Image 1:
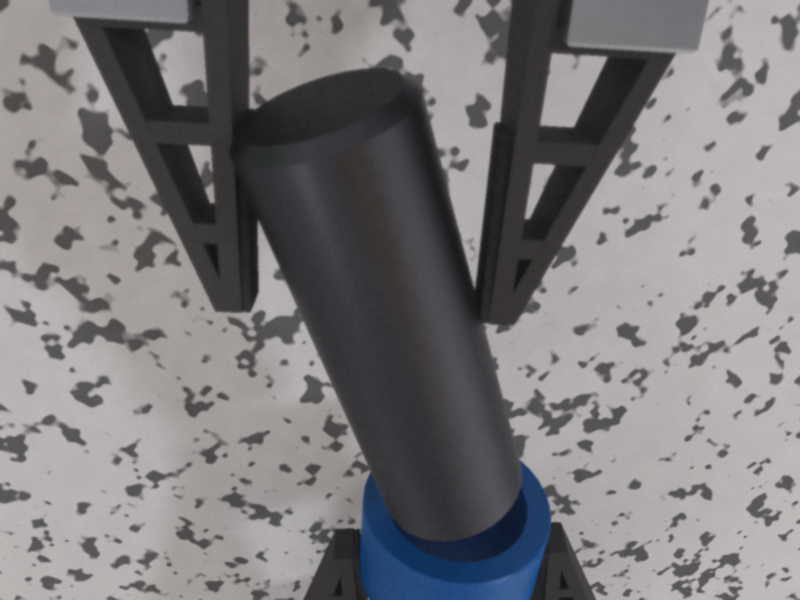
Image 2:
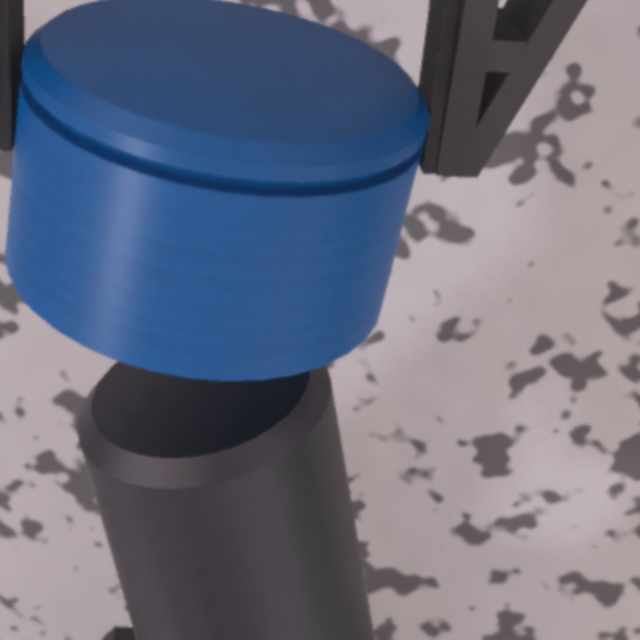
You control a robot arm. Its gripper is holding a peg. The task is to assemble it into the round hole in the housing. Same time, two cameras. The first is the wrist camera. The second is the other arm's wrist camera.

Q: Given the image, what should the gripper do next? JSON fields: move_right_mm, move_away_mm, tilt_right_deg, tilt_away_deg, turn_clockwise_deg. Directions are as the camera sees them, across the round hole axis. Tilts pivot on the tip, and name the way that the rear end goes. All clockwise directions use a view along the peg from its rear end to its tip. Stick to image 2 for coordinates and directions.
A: {"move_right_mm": -2.6, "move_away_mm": 5.4, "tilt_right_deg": -19, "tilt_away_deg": -1, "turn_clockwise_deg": 0}
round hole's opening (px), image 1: (456, 500)
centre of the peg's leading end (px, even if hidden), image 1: (454, 486)
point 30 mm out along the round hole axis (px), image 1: (474, 396)
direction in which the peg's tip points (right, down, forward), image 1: [0.27, 0.79, 0.56]
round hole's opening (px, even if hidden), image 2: (196, 267)
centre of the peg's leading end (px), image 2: (200, 383)
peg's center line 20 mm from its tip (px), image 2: (232, 526)
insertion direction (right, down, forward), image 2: [0.17, -0.89, -0.41]
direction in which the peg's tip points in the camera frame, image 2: [-0.16, -0.90, -0.41]
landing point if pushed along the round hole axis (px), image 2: (216, 297)
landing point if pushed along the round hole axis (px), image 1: (448, 521)
